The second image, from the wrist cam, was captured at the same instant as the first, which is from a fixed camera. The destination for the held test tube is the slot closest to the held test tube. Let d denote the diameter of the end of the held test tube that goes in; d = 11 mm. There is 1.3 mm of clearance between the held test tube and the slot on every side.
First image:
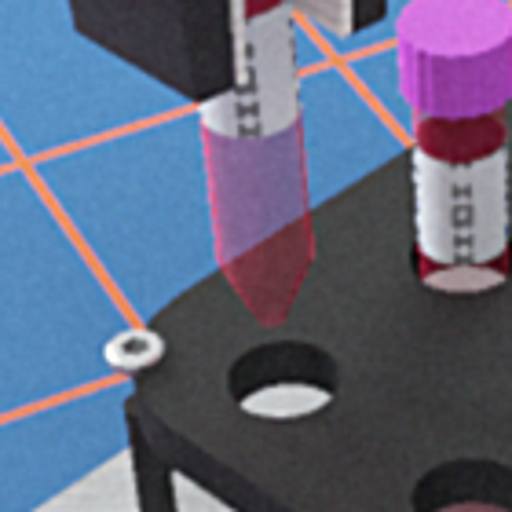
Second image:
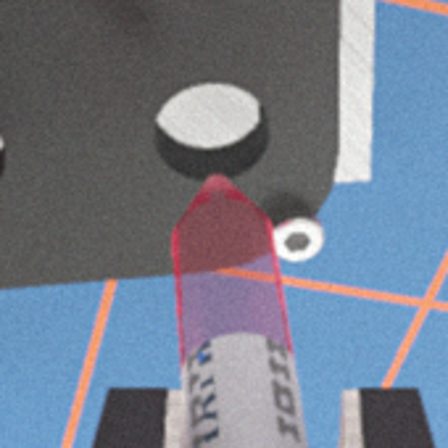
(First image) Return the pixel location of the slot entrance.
(283, 378)
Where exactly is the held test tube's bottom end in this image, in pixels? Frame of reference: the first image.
(272, 320)
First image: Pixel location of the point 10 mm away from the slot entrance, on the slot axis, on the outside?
(277, 313)
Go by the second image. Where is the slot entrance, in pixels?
(212, 134)
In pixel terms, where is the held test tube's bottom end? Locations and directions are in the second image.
(217, 184)
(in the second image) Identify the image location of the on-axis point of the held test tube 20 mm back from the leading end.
(230, 302)
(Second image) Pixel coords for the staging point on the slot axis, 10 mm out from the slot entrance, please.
(217, 186)
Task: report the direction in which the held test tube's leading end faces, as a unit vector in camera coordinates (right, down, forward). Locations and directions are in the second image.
[-0.09, -0.69, 0.72]
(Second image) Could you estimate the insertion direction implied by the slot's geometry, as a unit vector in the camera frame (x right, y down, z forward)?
[-0.09, -0.69, 0.72]
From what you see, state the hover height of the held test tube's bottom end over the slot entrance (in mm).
8.3
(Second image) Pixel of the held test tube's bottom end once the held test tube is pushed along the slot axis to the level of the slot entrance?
(212, 142)
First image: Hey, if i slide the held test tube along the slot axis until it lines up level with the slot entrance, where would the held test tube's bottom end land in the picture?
(277, 373)
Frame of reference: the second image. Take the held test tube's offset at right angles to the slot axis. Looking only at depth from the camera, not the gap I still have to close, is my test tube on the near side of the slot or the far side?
It's on the far side.
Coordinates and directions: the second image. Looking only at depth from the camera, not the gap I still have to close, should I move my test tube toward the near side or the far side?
Toward the near side.
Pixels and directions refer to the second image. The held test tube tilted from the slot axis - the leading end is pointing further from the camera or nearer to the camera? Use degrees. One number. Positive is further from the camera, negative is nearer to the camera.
0.0
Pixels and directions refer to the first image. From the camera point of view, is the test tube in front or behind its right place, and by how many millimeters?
Behind, 0.9 mm
